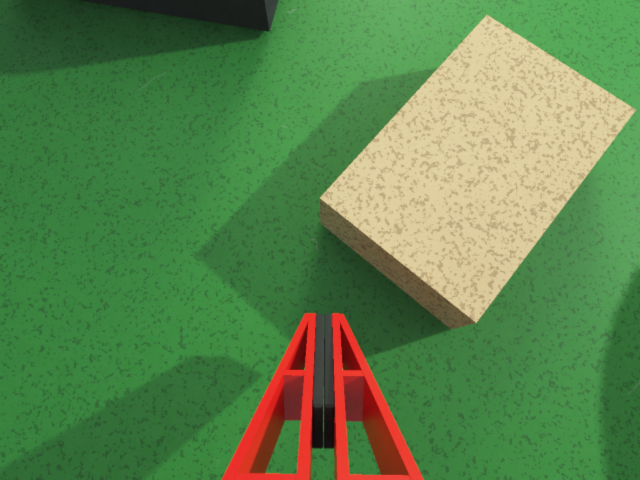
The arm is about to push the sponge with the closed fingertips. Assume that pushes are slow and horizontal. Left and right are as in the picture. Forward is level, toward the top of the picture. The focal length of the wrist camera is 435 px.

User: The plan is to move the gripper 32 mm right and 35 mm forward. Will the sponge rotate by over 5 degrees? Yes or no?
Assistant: No

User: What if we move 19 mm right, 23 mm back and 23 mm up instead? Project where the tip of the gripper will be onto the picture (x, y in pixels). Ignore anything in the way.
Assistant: (403, 423)
